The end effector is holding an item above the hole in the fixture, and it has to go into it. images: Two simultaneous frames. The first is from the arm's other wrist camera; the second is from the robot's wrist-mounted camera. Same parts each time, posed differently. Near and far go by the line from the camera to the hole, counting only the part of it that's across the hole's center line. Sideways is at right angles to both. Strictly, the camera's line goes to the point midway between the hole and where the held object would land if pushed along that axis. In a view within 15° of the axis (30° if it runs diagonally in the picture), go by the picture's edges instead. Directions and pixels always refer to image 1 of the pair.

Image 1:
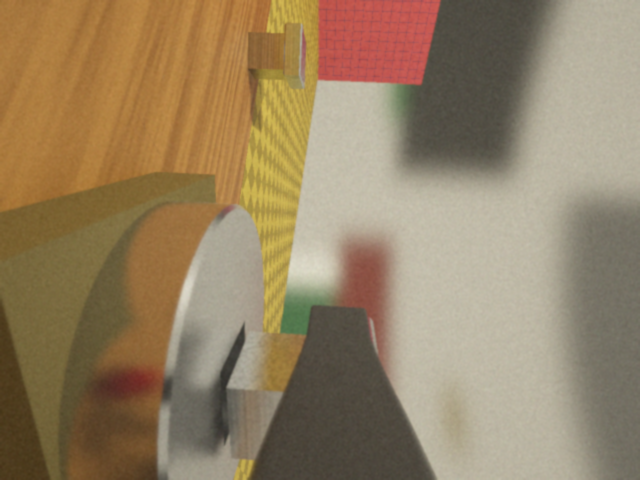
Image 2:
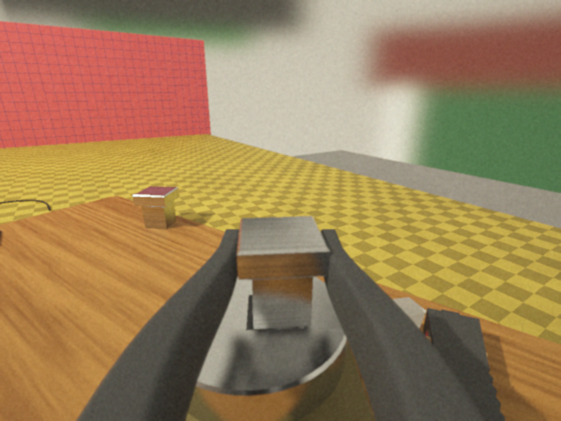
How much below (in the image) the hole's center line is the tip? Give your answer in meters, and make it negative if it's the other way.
0.0030
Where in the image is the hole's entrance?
(235, 378)

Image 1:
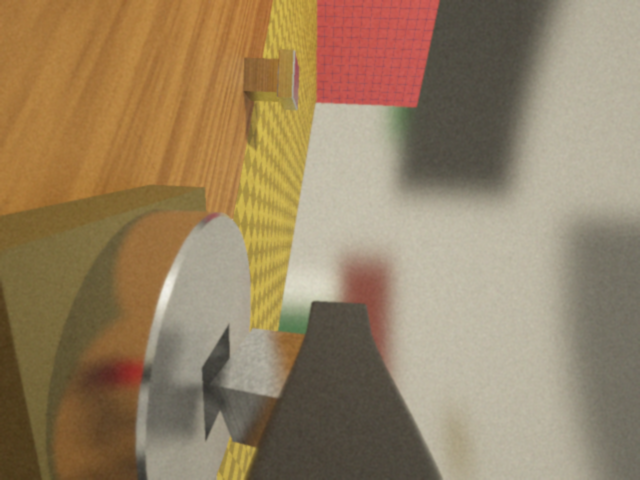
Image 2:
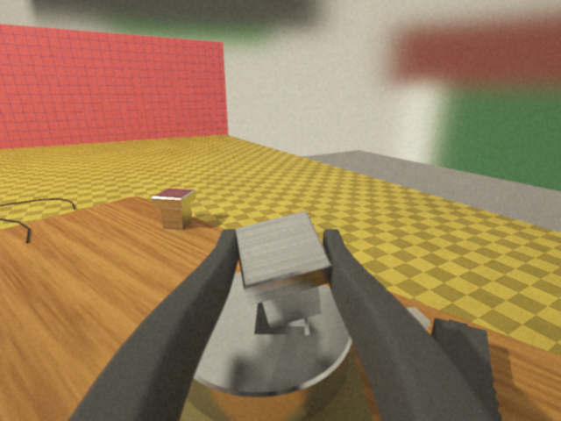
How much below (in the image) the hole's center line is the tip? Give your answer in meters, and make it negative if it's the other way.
0.0007
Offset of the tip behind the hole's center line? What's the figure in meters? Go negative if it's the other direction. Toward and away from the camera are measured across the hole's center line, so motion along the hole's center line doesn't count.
0.0053
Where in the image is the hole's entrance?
(218, 378)

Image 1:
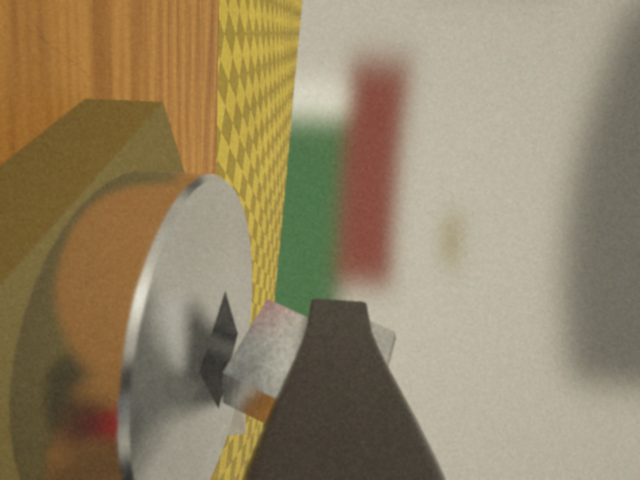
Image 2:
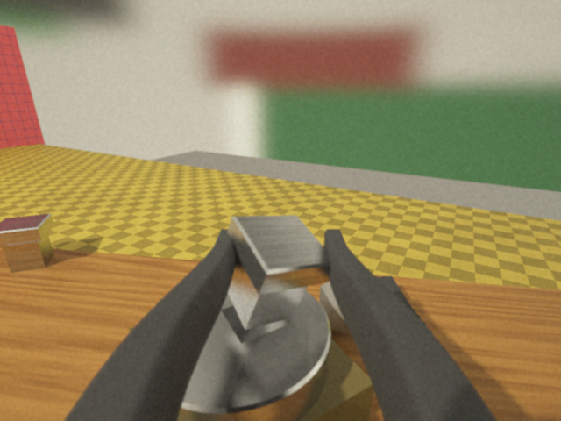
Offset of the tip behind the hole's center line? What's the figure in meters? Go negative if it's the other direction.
0.0026
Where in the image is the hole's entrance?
(221, 349)
